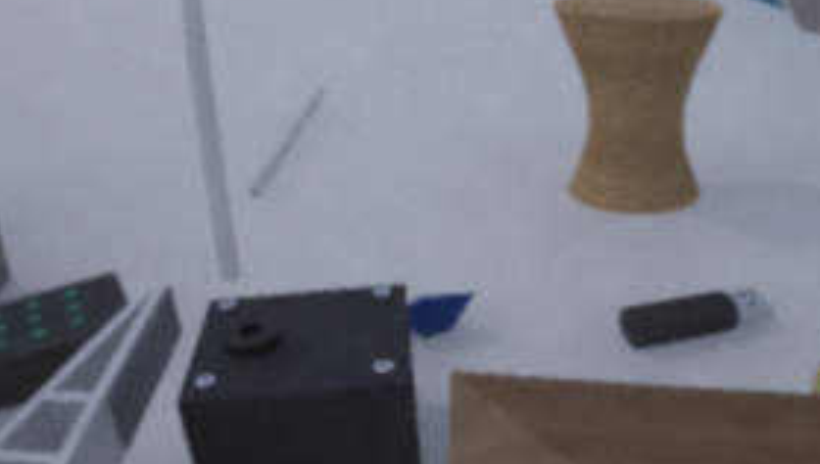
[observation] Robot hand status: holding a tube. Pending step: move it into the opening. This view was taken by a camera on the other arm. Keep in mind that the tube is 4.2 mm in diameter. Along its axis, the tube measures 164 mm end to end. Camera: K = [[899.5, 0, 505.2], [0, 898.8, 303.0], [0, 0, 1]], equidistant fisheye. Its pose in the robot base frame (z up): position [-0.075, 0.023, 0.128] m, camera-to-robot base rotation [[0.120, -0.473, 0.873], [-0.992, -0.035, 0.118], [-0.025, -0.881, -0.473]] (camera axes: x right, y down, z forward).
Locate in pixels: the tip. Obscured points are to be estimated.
(231, 277)
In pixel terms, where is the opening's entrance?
(250, 329)
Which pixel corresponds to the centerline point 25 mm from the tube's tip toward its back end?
(213, 166)
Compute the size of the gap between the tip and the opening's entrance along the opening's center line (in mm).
11.7 mm
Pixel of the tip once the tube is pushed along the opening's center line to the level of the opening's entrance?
(240, 325)
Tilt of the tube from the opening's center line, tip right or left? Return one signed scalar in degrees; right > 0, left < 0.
0
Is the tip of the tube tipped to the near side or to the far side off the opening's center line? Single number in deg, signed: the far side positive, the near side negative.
0
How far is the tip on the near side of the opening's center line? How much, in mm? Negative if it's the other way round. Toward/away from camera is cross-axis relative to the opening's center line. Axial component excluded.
-2.5
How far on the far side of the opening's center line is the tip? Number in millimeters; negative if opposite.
2.5
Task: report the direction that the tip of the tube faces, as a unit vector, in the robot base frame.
[0.00, 0.00, -1.00]
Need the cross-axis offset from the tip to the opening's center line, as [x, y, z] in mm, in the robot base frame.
[-1.4, -2.8, 0.0]
